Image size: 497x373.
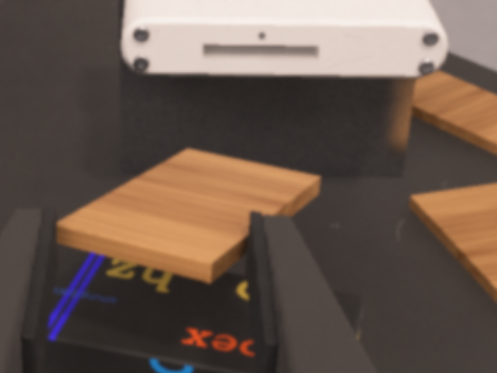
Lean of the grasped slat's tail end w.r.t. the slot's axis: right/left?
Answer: left
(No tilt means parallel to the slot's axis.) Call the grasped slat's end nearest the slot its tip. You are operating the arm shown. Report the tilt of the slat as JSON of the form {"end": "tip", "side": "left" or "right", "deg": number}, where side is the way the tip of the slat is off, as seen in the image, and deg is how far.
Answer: {"end": "tip", "side": "right", "deg": 23}
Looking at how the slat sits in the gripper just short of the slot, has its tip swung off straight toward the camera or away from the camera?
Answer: Its tip has swung 17° away from the camera.
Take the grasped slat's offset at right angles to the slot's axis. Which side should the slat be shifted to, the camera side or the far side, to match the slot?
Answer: The far side, 4.2 mm.
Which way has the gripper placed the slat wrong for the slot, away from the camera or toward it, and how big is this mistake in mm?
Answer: Toward the camera, 4.2 mm.
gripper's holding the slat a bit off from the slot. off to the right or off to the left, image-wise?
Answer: to the left
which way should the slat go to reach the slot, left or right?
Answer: right
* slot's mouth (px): (260, 52)
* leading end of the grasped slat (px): (252, 170)
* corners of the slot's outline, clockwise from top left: (203, 44), (319, 45), (318, 59), (202, 58)
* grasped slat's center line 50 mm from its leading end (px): (150, 239)
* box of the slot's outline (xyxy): [202, 44, 319, 59]
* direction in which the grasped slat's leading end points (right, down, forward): [0.44, -0.31, 0.84]
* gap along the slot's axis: 0.0732 m
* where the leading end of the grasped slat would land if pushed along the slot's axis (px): (236, 41)
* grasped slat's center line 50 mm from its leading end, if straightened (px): (268, 300)
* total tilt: 29°
